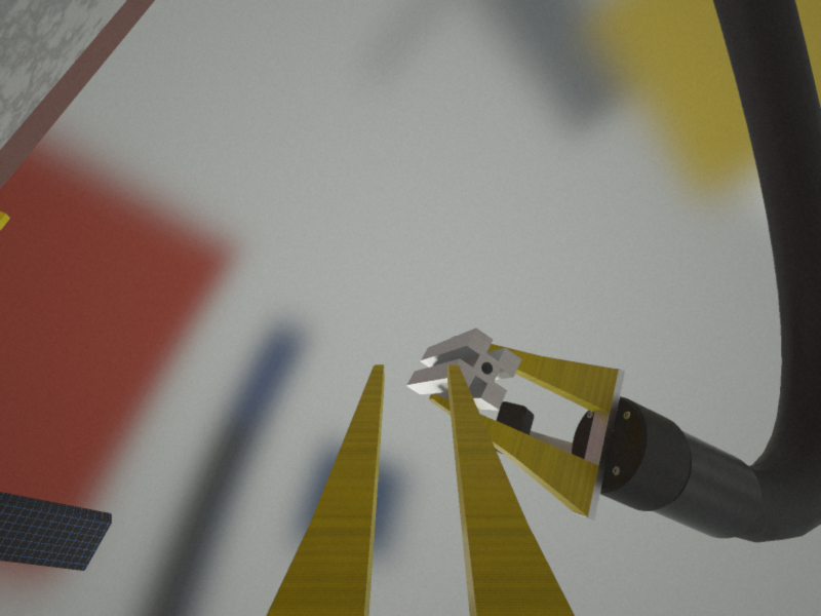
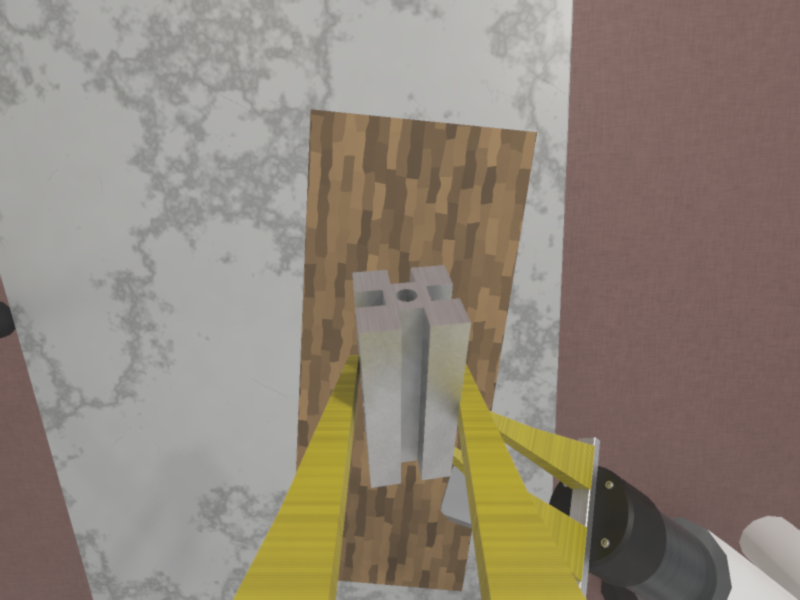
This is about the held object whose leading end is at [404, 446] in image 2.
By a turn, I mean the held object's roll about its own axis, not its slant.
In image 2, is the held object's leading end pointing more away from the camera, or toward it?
away
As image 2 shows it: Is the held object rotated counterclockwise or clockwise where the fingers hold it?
counterclockwise
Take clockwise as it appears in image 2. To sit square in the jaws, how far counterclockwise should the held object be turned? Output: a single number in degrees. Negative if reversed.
-9
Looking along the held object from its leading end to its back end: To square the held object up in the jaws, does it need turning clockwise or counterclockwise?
counterclockwise
